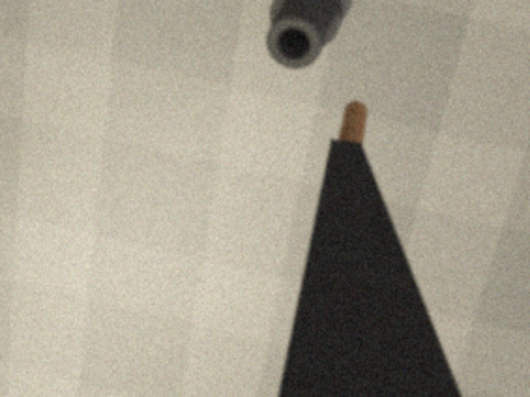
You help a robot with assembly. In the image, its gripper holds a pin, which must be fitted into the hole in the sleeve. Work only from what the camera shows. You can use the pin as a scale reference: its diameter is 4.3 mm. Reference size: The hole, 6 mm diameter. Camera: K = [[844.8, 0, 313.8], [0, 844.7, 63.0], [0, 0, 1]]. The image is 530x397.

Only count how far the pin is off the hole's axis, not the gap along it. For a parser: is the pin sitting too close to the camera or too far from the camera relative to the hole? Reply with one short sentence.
It is too far from the camera.

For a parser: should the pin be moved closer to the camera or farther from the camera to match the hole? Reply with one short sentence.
It should be moved closer to the camera.

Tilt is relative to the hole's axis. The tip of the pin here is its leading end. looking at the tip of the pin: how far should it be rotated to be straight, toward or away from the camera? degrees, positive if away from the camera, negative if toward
+3°

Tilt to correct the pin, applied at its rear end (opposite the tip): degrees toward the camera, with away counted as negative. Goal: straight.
3°
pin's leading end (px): (356, 110)
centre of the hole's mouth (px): (293, 43)
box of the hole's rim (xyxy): [277, 28, 309, 58]
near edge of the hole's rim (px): (297, 28)
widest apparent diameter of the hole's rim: 32 px
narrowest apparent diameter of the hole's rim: 30 px
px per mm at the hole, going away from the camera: 5.0
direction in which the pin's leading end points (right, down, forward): [0.13, -0.41, 0.90]
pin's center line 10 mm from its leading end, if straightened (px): (351, 135)
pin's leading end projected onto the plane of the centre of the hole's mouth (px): (358, 97)
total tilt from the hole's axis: 3 degrees
